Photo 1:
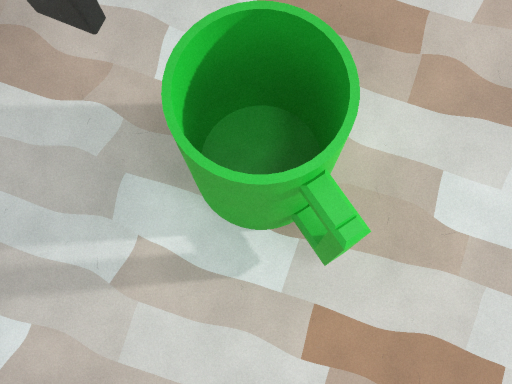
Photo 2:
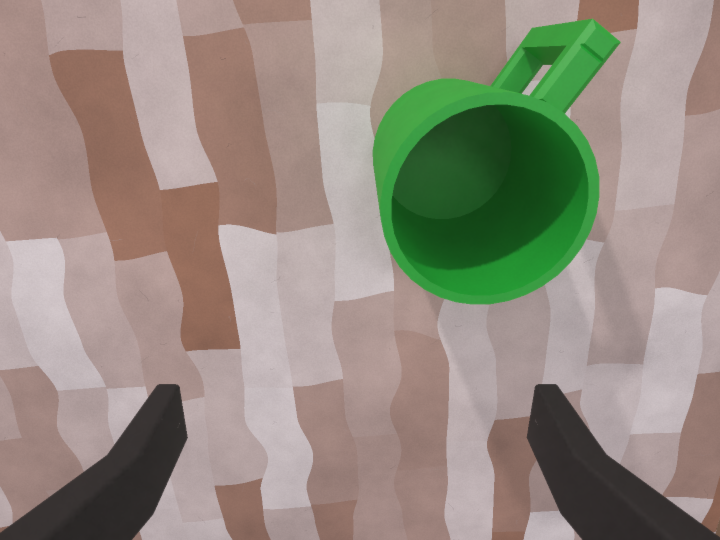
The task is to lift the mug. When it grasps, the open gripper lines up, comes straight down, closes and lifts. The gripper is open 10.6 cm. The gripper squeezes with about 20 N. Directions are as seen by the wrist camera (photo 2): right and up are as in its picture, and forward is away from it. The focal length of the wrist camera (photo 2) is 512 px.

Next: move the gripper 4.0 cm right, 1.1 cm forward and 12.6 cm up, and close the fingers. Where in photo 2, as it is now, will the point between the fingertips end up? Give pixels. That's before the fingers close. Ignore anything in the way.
(479, 17)

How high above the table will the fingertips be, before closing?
6.8 cm

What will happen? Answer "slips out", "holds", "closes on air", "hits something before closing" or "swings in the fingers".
holds
